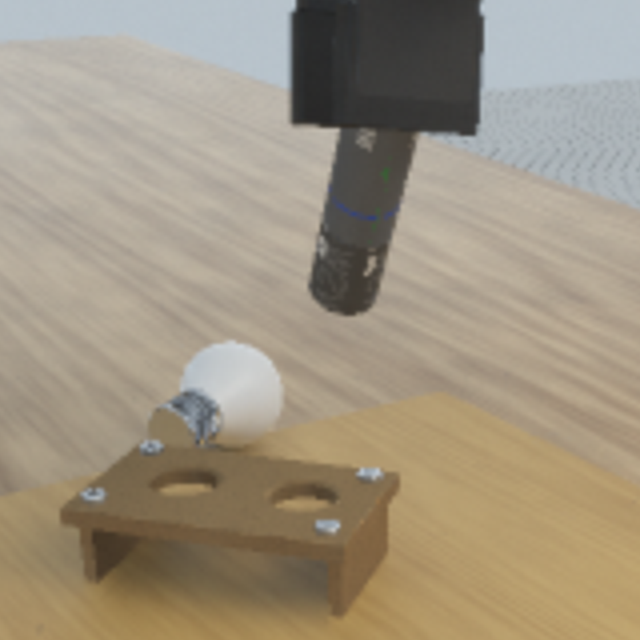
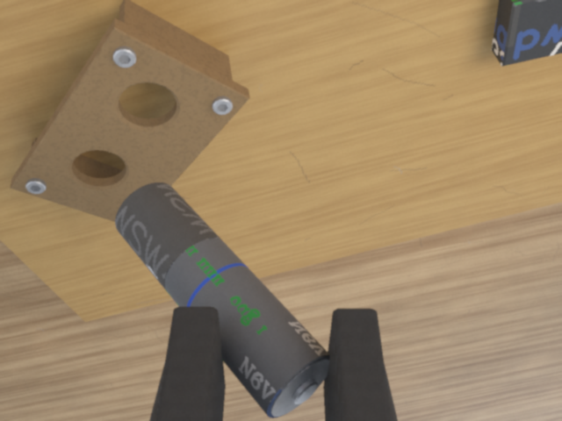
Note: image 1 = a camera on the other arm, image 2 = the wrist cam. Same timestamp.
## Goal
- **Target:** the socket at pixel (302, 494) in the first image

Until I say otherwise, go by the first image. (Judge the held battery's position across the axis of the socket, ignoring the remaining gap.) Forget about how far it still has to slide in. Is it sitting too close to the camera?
No
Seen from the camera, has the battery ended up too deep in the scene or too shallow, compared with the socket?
Too deep
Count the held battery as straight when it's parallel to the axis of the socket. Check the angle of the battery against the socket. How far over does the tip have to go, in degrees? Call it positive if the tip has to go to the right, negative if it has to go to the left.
+10°
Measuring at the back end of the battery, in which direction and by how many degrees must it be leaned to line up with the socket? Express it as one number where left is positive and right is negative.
+10°
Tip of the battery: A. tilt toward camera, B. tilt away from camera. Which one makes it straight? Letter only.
A
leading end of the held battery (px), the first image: (342, 291)
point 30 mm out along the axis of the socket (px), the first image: (297, 362)
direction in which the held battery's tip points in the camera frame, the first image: [-0.24, 0.50, 0.83]
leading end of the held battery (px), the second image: (145, 209)
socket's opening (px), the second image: (147, 107)
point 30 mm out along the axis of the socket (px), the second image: (149, 191)
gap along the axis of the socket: 0.0443 m
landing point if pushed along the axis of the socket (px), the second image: (143, 76)
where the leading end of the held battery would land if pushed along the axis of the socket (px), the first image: (347, 488)
